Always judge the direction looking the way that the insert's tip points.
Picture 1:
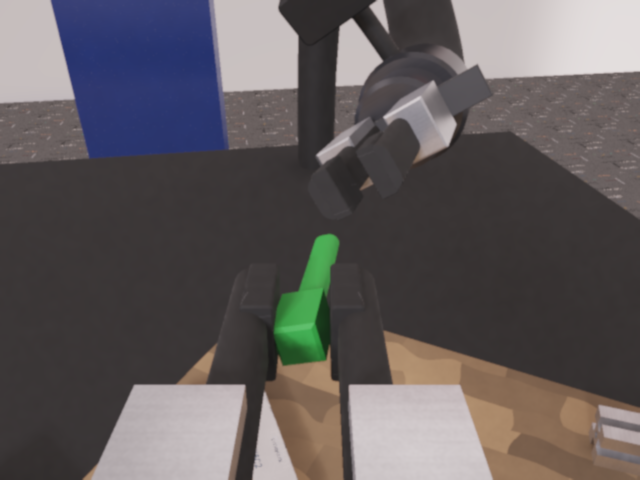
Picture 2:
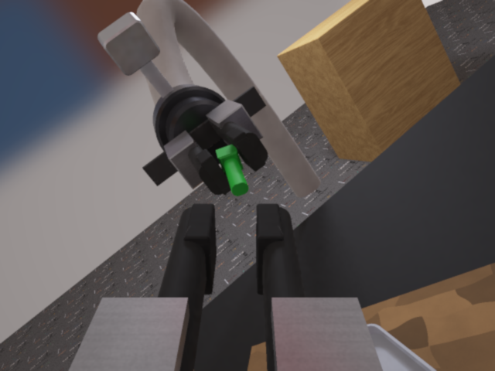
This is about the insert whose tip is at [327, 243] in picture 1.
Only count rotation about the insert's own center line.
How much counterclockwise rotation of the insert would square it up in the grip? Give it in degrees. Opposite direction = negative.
-15
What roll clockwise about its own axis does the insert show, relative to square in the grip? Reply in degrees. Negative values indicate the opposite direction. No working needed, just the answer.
-15
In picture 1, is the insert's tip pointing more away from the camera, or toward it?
Away
